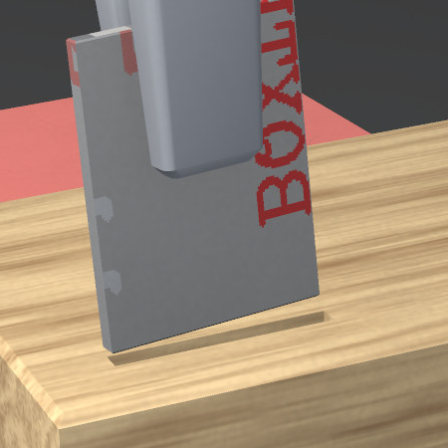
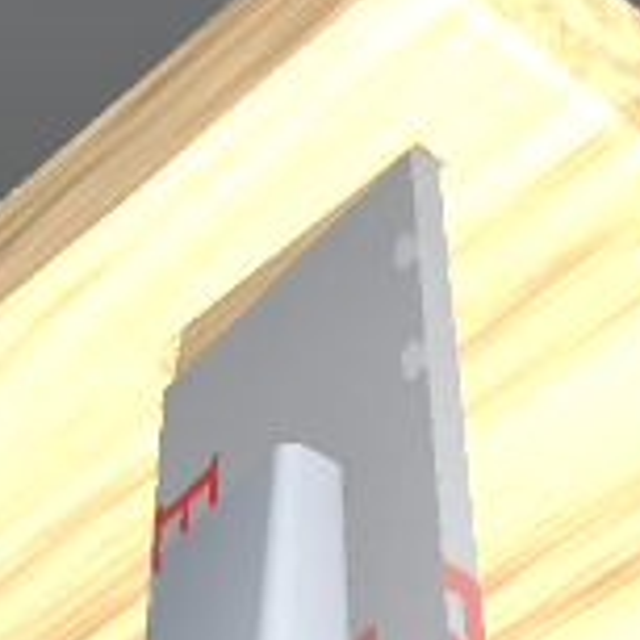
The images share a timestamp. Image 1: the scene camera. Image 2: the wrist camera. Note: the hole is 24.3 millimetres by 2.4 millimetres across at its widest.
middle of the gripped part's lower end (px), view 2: x=296, y=279
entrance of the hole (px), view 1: x=221, y=337
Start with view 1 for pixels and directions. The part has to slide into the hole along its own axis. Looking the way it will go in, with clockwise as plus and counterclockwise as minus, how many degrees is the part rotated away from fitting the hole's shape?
-5°
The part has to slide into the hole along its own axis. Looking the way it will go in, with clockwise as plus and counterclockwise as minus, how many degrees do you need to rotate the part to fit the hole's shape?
+5°
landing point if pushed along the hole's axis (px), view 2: x=298, y=254
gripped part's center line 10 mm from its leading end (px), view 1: x=203, y=229
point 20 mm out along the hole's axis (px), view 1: x=215, y=154
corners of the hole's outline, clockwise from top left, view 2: x=143, y=357, x=417, y=140, x=447, y=164, x=172, y=379
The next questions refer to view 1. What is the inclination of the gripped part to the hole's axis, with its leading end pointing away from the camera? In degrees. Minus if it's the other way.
-4
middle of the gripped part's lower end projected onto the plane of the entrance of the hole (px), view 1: x=214, y=340
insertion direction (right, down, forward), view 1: [0.06, 0.94, 0.34]
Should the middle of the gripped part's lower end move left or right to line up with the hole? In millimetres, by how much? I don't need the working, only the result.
right, 0.8 mm
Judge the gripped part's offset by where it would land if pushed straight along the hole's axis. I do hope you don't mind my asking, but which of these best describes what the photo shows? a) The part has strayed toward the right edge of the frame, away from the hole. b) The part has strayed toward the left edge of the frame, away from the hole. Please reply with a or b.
b
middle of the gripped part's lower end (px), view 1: x=213, y=321
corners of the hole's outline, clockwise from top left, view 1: x=106, y=356, x=323, y=310, x=334, y=319, x=115, y=366
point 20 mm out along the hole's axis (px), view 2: x=257, y=537
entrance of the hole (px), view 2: x=290, y=264
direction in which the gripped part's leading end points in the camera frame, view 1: [0.12, 0.95, 0.28]
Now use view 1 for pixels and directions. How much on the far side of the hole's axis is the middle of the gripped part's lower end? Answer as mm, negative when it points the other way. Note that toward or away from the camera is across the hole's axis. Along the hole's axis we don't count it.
-0.5
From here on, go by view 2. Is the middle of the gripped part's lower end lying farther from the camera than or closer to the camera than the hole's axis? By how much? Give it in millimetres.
closer, 0.8 mm
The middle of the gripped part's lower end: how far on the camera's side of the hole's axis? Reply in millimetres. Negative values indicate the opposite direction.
+0.8
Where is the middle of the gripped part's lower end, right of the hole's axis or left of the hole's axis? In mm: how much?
right, 0.4 mm
